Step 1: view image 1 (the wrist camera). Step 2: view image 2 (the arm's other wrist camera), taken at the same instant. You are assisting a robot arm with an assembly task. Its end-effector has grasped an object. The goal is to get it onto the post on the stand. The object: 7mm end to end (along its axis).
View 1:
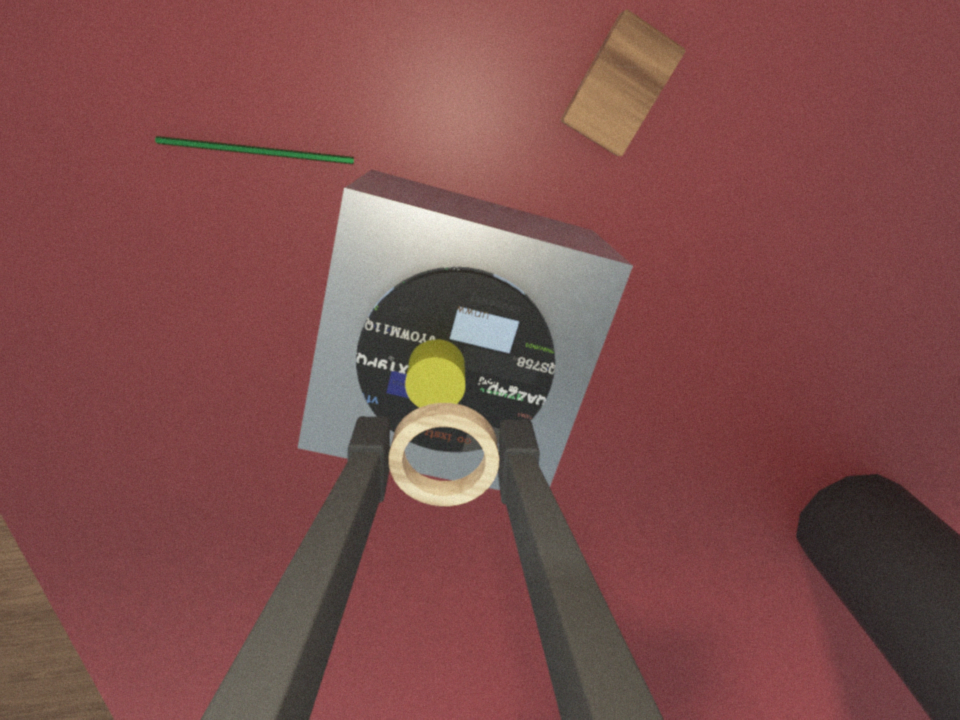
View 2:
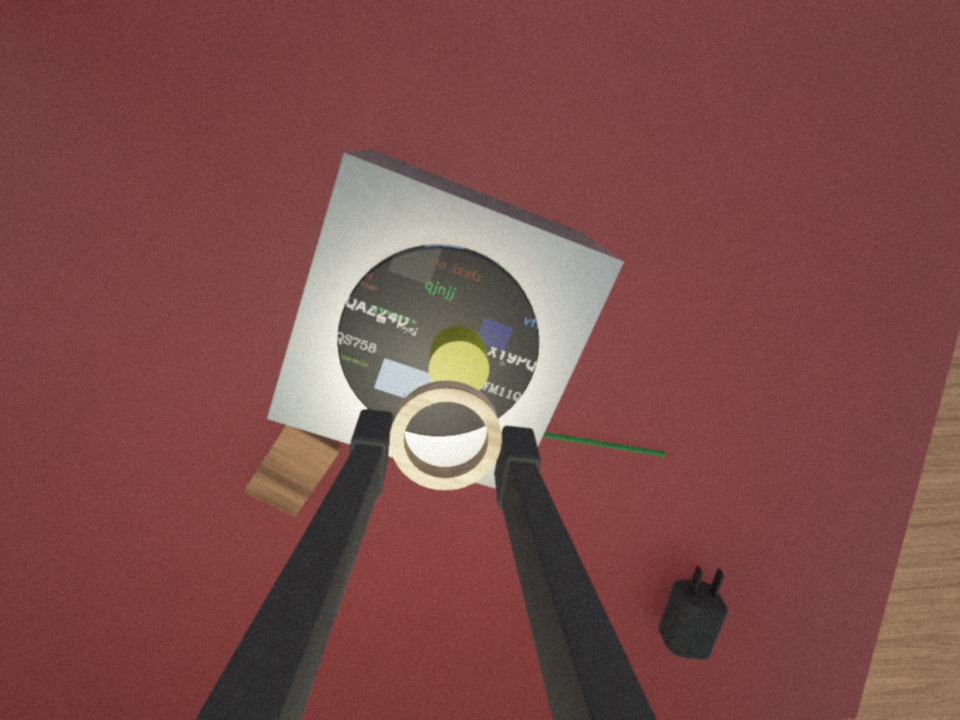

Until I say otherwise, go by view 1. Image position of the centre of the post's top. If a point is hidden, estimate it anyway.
[435, 385]

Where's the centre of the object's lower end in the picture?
[444, 448]

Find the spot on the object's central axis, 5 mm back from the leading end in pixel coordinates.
[444, 458]

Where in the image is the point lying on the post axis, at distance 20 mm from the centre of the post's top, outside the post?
[433, 412]

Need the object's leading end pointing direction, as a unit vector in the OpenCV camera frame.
[-0.02, -0.43, 0.90]

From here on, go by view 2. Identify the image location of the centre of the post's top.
[458, 369]

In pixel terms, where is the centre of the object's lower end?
[445, 430]

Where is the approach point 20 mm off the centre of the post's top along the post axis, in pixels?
[459, 393]

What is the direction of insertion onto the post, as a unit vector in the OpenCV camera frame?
[-0.05, -0.35, 0.93]

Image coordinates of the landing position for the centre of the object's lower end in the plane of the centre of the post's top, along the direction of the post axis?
[446, 371]

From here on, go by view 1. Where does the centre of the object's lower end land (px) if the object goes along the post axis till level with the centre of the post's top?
[447, 382]

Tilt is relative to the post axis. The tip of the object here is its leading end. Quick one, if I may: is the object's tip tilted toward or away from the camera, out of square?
Toward

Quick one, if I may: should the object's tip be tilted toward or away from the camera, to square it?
Away

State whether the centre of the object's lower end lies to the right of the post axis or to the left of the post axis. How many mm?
right, 4.0 mm

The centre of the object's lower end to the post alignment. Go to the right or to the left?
left

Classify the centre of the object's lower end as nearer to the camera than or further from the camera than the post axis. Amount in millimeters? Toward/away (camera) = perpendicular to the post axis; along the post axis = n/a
nearer, 1.3 mm

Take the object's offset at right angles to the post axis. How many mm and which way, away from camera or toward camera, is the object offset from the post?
1.3 mm toward the camera.

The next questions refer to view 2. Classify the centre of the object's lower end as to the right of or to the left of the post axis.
left
